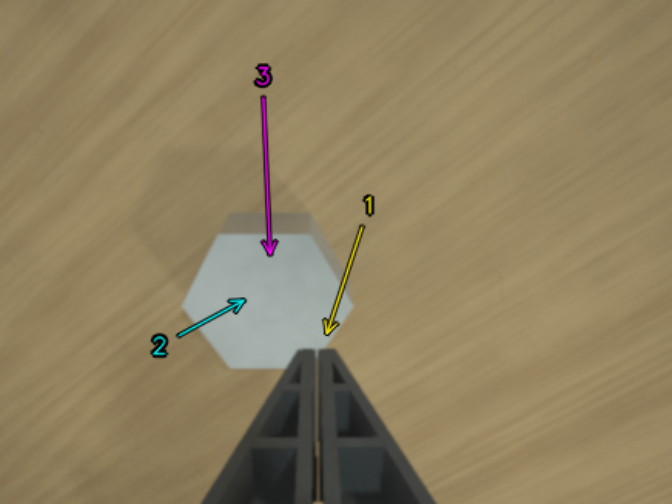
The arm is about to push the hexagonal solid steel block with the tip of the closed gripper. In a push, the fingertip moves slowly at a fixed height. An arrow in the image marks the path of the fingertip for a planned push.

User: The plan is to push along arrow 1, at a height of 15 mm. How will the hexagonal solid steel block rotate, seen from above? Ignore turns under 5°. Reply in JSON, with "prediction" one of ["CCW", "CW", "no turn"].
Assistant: {"prediction": "CW"}
